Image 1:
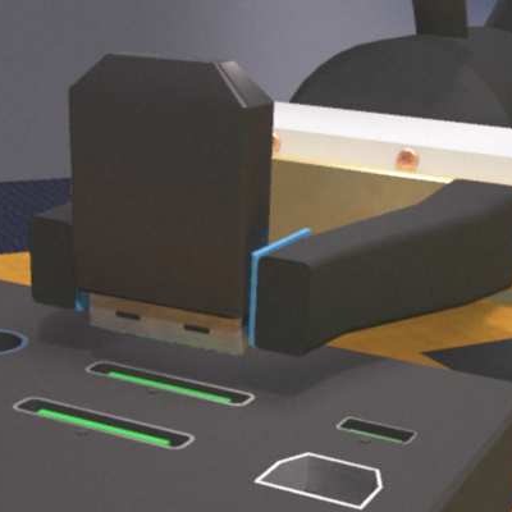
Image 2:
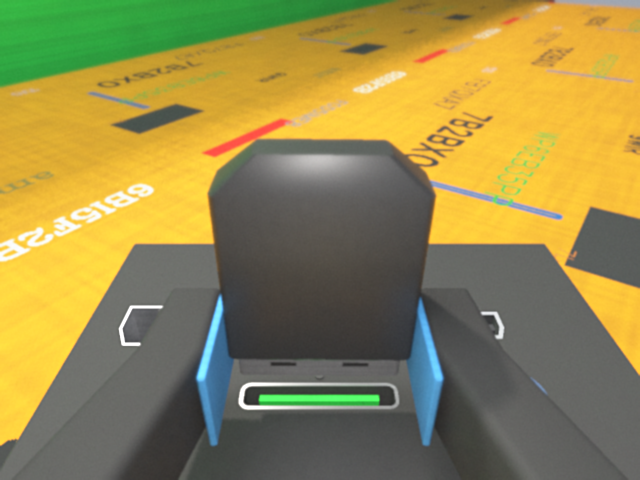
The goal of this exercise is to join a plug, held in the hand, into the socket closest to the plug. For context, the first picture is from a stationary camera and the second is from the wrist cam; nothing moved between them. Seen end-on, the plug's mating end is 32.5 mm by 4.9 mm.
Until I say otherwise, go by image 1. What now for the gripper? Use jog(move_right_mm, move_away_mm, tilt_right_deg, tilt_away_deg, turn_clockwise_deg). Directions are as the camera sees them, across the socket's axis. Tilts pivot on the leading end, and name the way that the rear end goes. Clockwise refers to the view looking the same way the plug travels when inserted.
jog(0.0, 0.0, 0, -1, 0)
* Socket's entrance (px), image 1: (168, 382)
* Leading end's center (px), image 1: (168, 337)
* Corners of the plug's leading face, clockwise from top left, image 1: (86, 325), (101, 319), (253, 349), (241, 356)
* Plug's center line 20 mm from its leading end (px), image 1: (169, 228)
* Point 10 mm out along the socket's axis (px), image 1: (168, 331)
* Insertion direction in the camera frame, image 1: [-0.05, 0.90, 0.44]
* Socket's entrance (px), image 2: (319, 395)
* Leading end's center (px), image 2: (319, 367)
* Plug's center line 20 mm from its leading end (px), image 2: (320, 291)
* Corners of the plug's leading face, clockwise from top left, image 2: (242, 357), (395, 358), (399, 376), (239, 375)
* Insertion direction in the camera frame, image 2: [0.00, 0.84, 0.54]
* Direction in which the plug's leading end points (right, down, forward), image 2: [-0.01, 0.84, 0.54]
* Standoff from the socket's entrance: 0.009 m
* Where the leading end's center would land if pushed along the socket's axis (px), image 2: (319, 395)
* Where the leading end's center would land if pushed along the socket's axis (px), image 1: (168, 382)
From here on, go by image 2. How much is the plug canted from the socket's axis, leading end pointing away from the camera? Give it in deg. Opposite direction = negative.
0
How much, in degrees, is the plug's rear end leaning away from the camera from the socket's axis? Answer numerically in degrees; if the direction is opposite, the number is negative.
0
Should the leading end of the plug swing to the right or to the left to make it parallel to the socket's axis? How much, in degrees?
1° right
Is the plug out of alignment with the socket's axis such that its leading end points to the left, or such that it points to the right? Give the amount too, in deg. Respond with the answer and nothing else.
1° left
